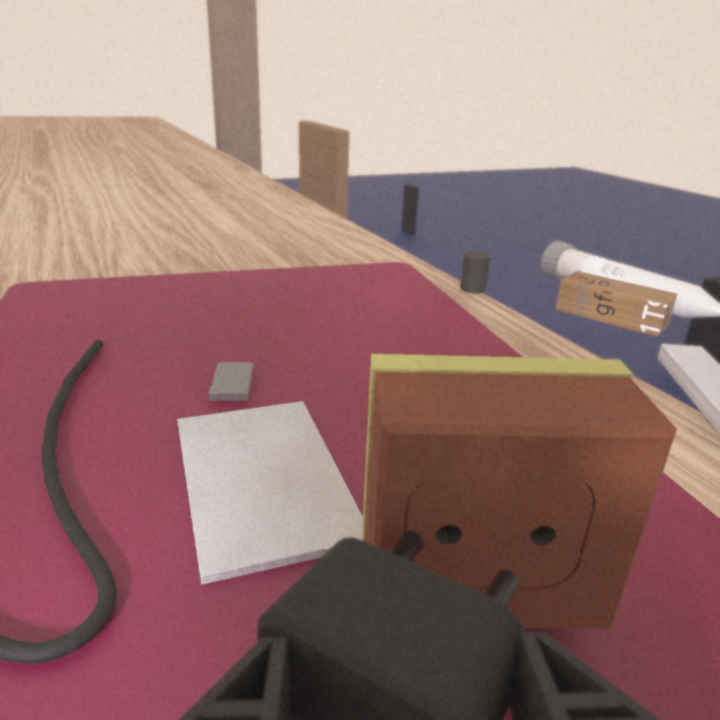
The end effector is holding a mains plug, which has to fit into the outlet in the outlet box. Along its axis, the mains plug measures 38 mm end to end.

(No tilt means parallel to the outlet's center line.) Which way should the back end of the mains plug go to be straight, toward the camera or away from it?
Away from the camera, by 16°.

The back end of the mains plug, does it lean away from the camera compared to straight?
No

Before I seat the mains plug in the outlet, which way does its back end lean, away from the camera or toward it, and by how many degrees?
Toward the camera, by 16 degrees.

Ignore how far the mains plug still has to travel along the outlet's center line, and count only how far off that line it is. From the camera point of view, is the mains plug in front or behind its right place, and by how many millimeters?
In front, 3.9 mm

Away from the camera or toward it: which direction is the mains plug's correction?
Away from the camera.

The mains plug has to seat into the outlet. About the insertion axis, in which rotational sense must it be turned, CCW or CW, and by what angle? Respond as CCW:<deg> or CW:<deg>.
CW:2

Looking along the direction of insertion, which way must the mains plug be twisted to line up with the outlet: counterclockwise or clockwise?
clockwise

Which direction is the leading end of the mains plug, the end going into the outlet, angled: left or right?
right

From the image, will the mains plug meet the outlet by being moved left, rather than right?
No

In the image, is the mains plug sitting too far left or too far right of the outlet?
Left

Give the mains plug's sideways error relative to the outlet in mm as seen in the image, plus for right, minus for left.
-7.8 mm
